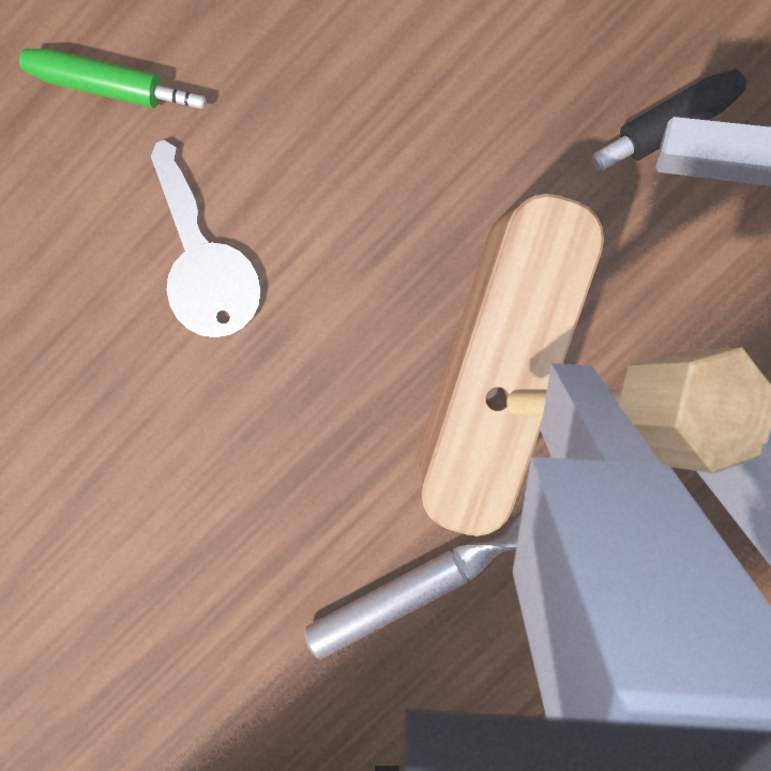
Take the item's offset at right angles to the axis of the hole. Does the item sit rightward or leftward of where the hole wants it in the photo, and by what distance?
Rightward, 2.6 mm
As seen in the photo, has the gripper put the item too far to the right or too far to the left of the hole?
It has put it too far to the right.
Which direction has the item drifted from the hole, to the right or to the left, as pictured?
It has drifted to the right.
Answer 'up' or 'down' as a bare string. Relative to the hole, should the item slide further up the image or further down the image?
down
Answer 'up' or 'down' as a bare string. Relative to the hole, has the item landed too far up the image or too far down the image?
up
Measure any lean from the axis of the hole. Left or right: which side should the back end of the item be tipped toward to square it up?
Left
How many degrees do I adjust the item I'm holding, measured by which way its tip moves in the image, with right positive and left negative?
17.0°
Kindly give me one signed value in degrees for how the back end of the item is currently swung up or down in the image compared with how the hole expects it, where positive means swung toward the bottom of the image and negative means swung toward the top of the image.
-7.7°
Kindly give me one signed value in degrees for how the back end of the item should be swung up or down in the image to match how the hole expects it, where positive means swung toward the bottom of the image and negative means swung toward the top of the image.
+7.7°
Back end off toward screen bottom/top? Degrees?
Toward screen top, 7.7°
